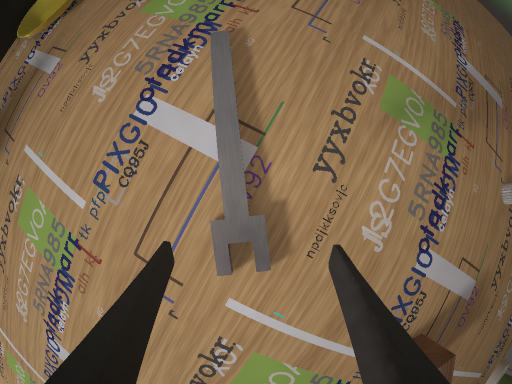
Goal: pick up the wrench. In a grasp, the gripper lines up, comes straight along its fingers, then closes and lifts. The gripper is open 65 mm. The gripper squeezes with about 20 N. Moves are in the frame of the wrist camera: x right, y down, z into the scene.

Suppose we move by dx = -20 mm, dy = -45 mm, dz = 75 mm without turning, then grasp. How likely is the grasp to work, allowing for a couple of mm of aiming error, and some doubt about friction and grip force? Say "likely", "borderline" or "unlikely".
likely
